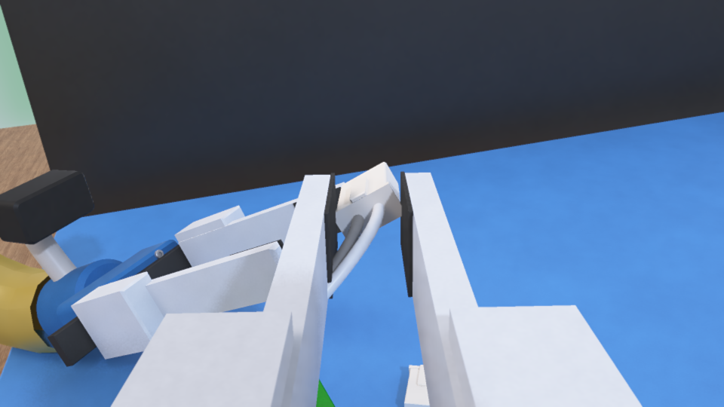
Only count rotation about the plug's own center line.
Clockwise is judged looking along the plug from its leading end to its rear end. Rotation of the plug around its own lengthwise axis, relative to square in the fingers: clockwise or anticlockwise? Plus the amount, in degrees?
clockwise, 29 degrees
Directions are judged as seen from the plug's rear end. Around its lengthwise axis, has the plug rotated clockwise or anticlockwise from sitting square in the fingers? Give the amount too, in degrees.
anticlockwise, 29 degrees
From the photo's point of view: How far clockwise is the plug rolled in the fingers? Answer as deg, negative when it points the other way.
-29
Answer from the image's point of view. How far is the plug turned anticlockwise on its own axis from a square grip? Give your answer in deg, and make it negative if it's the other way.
29
